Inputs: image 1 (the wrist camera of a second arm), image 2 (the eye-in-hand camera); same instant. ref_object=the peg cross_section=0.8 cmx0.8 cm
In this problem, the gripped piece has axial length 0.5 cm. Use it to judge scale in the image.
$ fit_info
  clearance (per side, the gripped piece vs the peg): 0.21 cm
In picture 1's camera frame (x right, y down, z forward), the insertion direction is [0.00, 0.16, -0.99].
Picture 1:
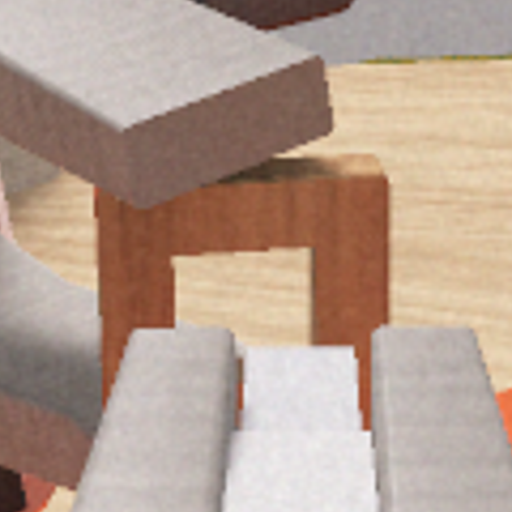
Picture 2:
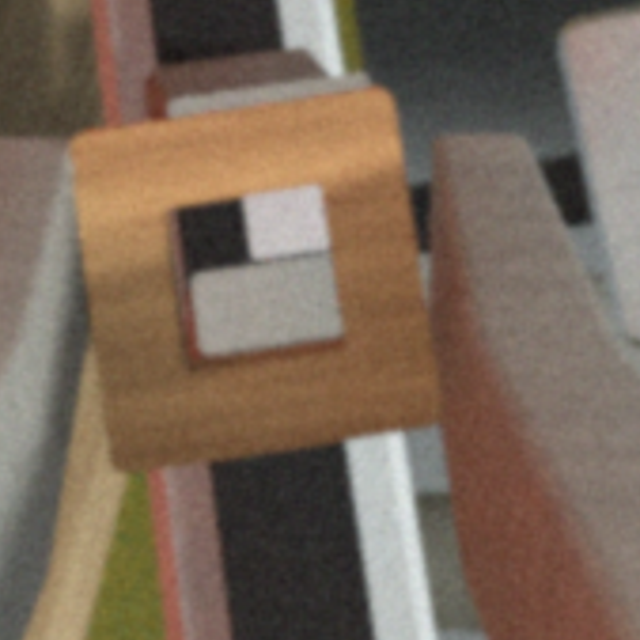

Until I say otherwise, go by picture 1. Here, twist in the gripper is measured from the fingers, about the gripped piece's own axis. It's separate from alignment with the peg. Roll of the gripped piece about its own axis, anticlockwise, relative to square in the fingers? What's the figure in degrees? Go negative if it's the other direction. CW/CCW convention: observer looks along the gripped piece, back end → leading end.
8.2

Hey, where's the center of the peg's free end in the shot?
(301, 398)

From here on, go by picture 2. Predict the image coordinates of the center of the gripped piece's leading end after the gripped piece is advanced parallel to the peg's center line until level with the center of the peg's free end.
(281, 264)

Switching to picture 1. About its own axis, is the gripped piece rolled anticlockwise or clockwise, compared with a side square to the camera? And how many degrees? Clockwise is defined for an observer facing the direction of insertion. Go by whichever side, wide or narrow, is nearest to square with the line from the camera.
10.9° anticlockwise

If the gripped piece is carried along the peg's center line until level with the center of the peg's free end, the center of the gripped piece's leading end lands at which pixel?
(238, 416)

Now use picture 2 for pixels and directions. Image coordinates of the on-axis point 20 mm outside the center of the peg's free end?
(263, 205)

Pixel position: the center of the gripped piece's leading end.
(254, 269)

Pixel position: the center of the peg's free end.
(288, 209)

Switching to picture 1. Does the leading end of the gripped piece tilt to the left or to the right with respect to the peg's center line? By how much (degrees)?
7.8° right

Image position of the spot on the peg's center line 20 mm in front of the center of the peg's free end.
(301, 305)

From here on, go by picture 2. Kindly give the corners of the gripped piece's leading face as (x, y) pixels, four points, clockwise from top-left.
(75, 132), (386, 84), (438, 409), (118, 459)

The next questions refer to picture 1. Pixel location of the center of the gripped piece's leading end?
(246, 317)

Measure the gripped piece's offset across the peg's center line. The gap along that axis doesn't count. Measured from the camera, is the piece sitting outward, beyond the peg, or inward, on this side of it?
Outward

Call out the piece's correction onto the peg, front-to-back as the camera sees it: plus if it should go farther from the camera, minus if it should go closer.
-1.6 mm

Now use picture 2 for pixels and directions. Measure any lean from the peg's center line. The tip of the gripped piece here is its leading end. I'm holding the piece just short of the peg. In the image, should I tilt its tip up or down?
Down

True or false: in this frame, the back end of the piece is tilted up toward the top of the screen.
False
